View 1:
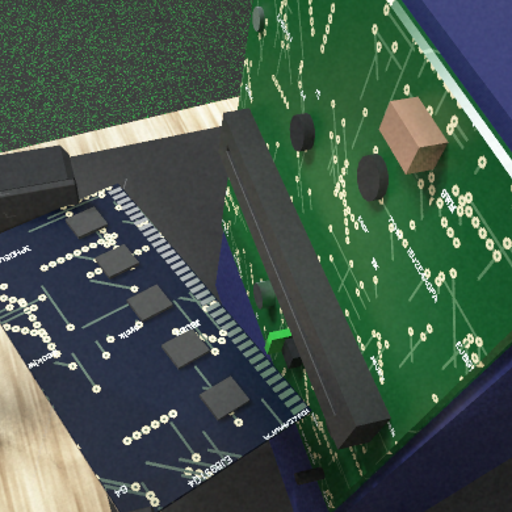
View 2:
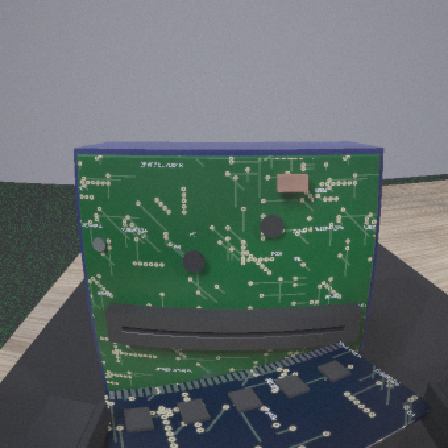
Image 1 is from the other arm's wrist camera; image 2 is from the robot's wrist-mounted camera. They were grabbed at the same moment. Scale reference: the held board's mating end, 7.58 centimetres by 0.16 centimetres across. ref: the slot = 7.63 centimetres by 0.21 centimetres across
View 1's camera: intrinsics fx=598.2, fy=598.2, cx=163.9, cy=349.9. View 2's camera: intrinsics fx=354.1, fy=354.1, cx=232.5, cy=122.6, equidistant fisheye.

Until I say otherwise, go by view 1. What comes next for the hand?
Swing the held board's rear end 15° up in the image and 14° away from the camera, pivoting on its leading end. Shift the held board 2 mm up in the image and 3 mm toward the camera. Then slide it straight in.
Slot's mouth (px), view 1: (274, 263)
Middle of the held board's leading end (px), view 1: (204, 286)
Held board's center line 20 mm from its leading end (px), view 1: (131, 324)
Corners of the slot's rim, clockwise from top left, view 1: (228, 147), (335, 405), (332, 409), (227, 154)
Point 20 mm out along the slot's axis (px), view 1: (190, 280)
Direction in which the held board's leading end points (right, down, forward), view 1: [0.83, -0.46, 0.33]
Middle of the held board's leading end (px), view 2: (233, 374)
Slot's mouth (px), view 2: (233, 335)
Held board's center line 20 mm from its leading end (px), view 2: (260, 414)
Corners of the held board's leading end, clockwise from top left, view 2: (110, 390), (335, 342), (335, 346), (111, 394)
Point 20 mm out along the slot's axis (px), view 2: (233, 372)
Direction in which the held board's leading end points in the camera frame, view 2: [-0.34, 0.05, 0.94]
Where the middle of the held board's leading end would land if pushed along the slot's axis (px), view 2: (233, 343)
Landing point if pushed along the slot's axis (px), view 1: (271, 272)
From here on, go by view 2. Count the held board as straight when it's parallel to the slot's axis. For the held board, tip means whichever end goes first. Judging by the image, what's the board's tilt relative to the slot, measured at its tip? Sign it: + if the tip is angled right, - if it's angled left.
-20°
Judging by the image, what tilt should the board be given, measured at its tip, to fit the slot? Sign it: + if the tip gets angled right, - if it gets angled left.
20°
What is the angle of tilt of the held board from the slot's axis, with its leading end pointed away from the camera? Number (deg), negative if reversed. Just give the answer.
4
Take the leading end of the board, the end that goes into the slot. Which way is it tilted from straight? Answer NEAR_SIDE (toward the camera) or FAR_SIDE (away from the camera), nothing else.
FAR_SIDE
